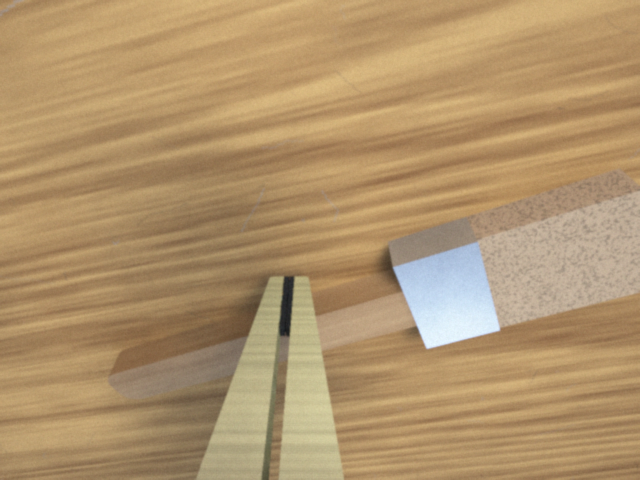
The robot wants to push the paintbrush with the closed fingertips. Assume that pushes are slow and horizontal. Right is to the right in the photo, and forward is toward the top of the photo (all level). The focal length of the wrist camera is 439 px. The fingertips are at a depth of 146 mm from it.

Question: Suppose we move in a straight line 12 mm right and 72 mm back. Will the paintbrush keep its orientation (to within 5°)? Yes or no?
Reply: No

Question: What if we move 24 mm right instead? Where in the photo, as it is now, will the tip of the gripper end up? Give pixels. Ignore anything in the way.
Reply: (360, 280)

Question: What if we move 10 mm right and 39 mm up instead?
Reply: (318, 380)

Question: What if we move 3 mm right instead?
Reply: (298, 280)

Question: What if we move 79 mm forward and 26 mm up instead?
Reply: (262, 49)

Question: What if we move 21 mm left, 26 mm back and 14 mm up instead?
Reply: (230, 363)

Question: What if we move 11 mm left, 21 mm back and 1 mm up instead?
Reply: (260, 325)
